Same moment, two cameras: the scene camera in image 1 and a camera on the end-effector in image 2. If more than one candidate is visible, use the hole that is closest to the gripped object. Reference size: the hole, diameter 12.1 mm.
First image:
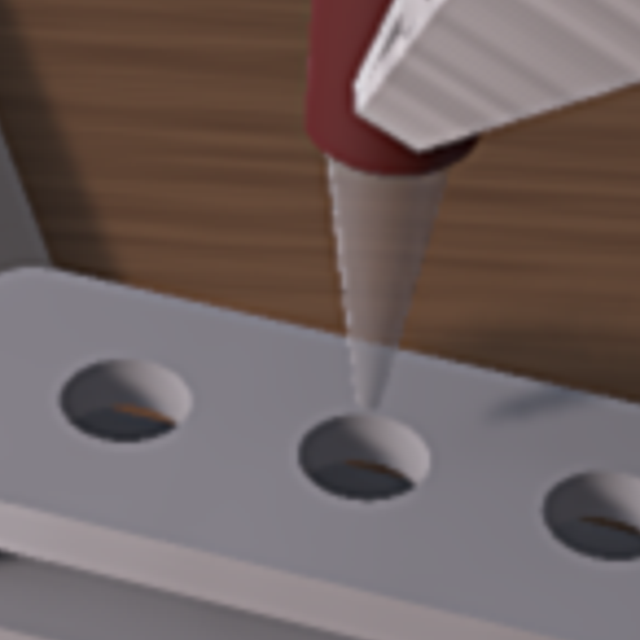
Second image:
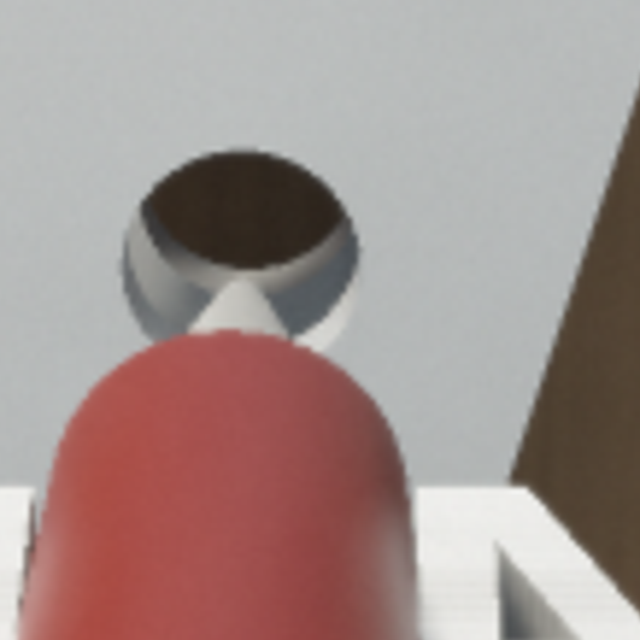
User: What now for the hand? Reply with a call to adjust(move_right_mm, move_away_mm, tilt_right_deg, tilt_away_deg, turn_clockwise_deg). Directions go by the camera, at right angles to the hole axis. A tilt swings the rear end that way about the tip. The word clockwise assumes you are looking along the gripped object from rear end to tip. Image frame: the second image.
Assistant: adjust(-0.1, 0.0, 0, 0, 0)
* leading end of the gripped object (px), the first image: (368, 401)
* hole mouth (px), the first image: (363, 456)
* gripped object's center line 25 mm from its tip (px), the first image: (388, 170)
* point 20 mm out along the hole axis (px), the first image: (378, 281)
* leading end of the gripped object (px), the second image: (241, 301)
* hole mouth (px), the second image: (241, 266)
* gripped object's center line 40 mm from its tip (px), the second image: (223, 593)
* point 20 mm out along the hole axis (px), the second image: (231, 384)
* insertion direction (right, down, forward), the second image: [0.00, -0.26, 0.97]
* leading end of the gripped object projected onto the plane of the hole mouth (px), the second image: (244, 267)
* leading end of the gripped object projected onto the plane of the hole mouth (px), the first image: (363, 456)
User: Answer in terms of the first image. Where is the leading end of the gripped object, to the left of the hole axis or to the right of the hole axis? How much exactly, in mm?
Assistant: 0.0 mm
